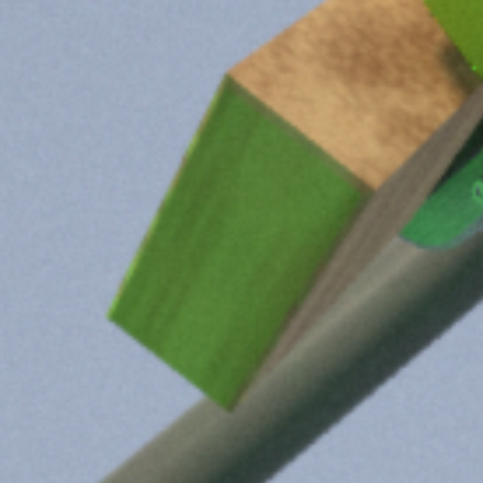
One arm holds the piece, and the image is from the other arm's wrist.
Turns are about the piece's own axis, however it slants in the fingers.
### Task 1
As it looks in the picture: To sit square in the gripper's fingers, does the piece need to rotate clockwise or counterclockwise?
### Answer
Clockwise
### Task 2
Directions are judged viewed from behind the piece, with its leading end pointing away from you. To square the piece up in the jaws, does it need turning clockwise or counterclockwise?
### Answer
Counterclockwise
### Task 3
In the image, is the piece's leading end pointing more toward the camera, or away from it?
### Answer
Toward
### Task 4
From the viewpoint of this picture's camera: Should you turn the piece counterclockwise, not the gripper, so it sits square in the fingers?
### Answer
No
